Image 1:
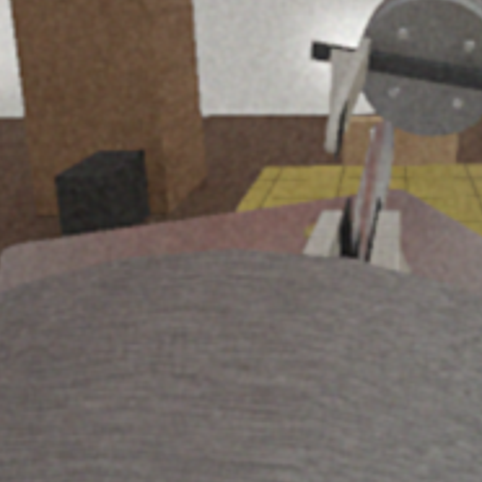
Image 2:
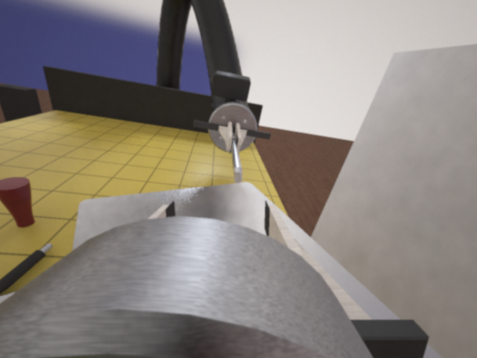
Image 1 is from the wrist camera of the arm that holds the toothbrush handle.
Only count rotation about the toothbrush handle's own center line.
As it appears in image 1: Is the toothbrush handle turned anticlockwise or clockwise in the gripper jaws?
clockwise
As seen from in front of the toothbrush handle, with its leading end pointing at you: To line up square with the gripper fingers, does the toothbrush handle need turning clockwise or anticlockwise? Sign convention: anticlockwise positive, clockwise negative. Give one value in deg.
-14
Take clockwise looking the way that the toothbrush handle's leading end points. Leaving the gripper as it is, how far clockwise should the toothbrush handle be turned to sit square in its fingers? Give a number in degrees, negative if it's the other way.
-14
